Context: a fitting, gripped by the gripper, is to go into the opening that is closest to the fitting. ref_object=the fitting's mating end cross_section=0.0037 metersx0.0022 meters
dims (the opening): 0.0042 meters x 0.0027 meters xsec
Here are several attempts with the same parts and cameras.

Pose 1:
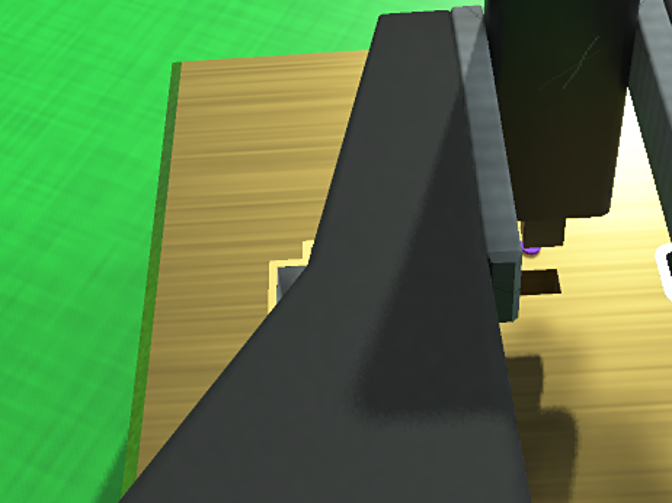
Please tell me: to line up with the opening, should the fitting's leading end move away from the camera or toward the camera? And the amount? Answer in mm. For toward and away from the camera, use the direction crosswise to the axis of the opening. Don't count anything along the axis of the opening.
Away, 0.2 mm
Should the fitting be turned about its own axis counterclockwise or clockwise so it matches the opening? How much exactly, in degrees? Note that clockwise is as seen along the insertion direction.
0°
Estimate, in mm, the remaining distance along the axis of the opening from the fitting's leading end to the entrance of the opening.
7.3 mm

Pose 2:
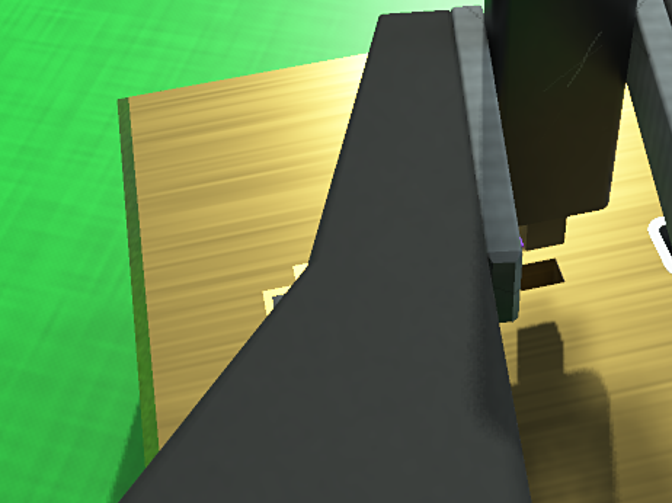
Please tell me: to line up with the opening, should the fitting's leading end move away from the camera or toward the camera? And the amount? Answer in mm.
Toward, 0.1 mm
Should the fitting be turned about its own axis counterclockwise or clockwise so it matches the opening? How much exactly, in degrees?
0°
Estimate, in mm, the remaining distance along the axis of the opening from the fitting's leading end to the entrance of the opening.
5.4 mm

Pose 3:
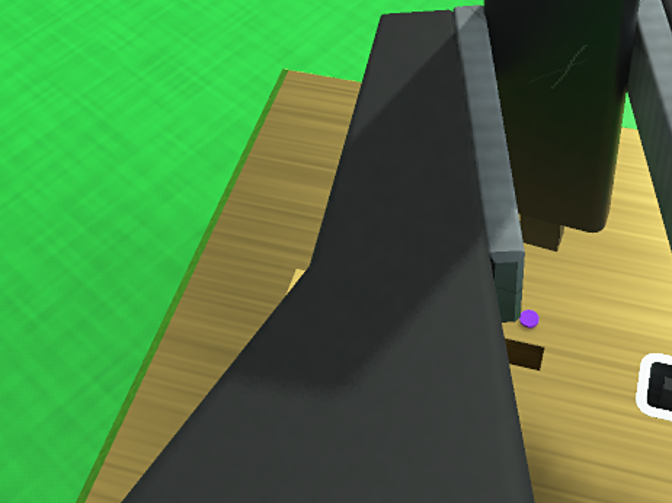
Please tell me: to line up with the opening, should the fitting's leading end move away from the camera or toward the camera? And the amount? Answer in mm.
Toward, 0.6 mm
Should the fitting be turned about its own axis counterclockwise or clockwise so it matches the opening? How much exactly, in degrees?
Counterclockwise, 5°
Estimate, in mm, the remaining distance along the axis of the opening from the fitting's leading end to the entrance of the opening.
18.9 mm

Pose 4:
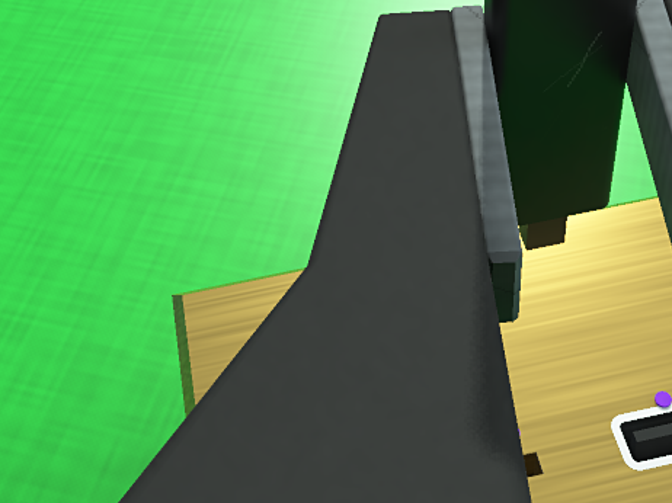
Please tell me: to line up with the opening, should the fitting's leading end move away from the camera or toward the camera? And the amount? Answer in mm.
Away, 0.1 mm
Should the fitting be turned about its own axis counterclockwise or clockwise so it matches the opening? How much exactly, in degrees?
0°
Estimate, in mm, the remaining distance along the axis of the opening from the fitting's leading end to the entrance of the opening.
44.2 mm

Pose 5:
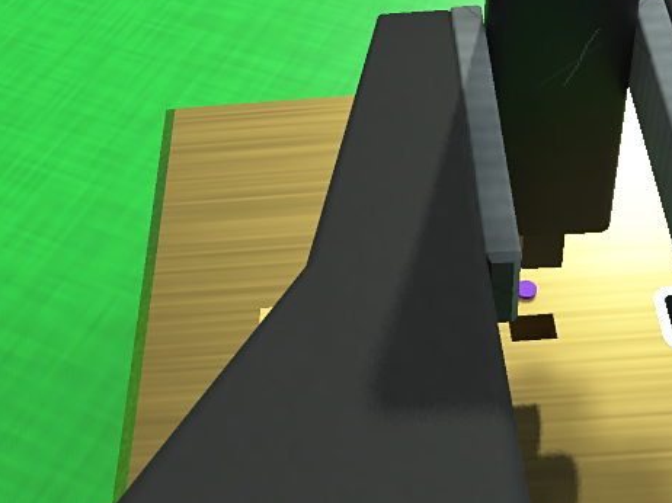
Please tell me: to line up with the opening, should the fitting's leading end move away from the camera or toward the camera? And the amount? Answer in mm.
Toward, 1.1 mm
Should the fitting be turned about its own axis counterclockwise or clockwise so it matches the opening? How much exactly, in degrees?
0°
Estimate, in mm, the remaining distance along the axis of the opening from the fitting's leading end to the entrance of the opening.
8.7 mm

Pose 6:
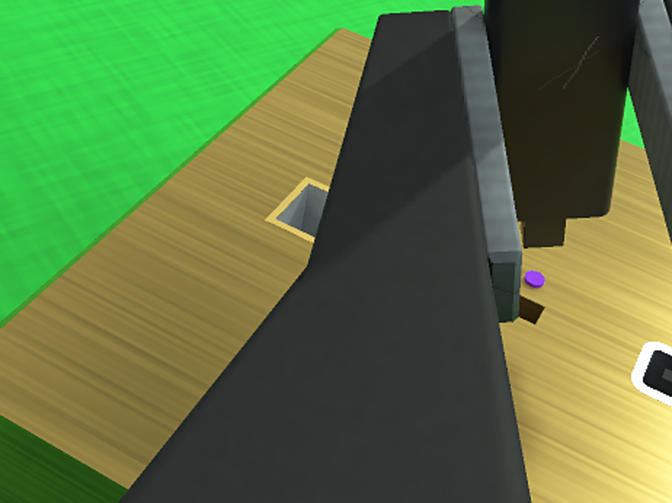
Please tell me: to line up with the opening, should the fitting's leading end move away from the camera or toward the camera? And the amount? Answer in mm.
0.0 mm
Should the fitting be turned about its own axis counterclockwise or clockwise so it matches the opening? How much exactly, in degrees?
Clockwise, 29°
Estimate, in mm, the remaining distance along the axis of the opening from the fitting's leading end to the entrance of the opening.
8.7 mm

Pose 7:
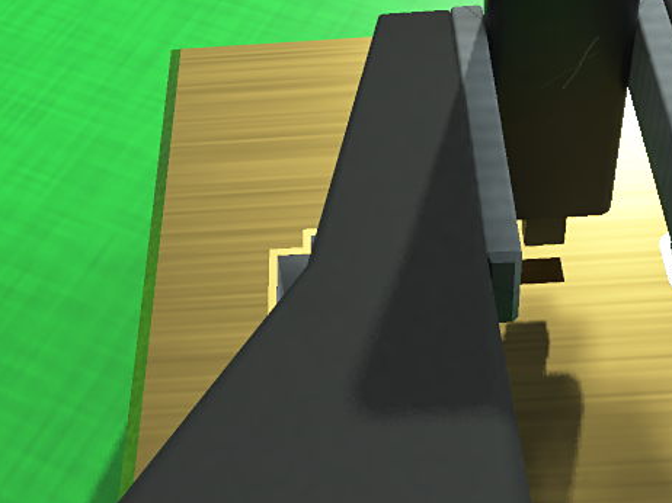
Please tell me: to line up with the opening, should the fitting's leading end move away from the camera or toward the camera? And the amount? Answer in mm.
0.0 mm
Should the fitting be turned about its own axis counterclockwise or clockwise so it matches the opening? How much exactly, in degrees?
0°
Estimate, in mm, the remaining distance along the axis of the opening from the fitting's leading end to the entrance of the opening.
5.5 mm

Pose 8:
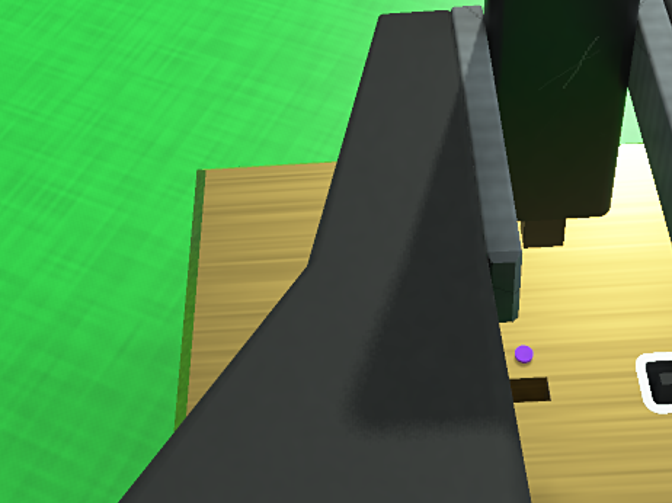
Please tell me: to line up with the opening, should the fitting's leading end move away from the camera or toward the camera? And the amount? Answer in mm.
0.0 mm
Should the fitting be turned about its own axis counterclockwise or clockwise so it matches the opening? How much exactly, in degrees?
0°
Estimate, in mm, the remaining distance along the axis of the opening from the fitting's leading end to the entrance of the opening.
26.7 mm
